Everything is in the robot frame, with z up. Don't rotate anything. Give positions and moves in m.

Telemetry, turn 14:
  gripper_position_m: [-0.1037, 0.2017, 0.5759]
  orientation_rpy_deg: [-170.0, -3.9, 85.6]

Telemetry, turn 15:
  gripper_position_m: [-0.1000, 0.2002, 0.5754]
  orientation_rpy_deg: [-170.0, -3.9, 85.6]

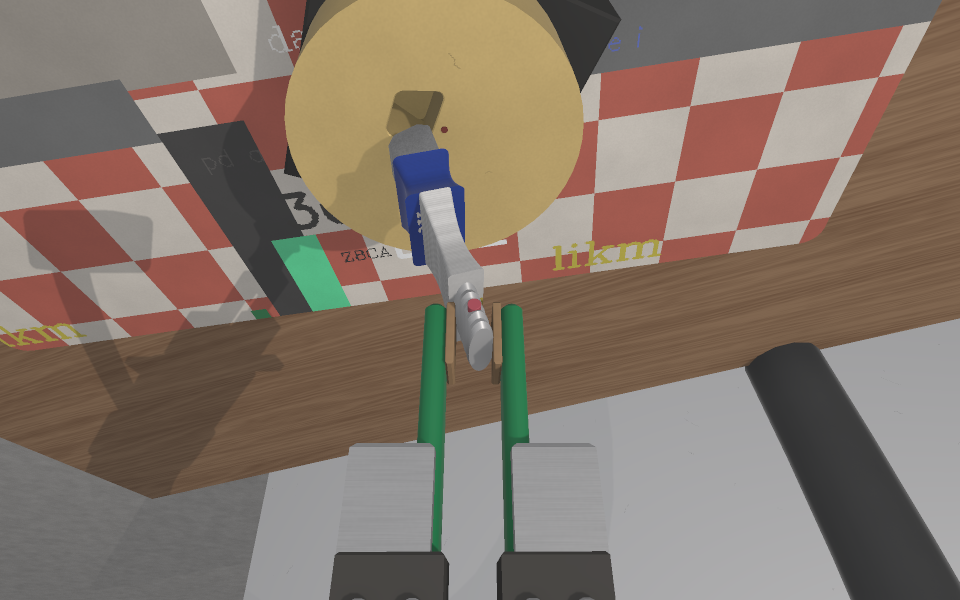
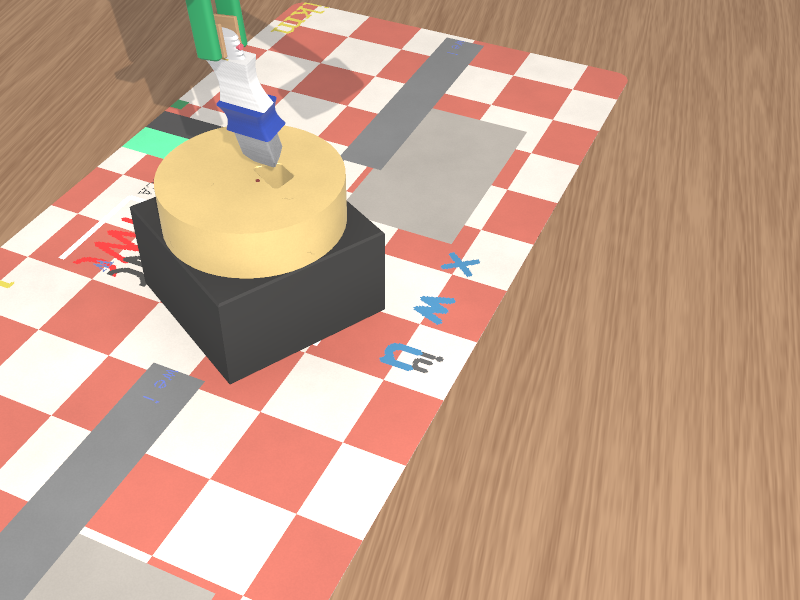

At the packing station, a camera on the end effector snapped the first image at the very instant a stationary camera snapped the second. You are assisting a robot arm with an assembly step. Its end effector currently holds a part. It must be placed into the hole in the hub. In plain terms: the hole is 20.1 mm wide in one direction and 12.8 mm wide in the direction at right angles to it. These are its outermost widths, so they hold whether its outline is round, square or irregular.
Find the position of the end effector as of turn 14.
[-0.1037, 0.2017, 0.5759]
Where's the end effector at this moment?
[-0.1000, 0.2002, 0.5754]
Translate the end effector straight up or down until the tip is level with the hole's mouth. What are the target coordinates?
[-0.1000, 0.2002, 0.5698]
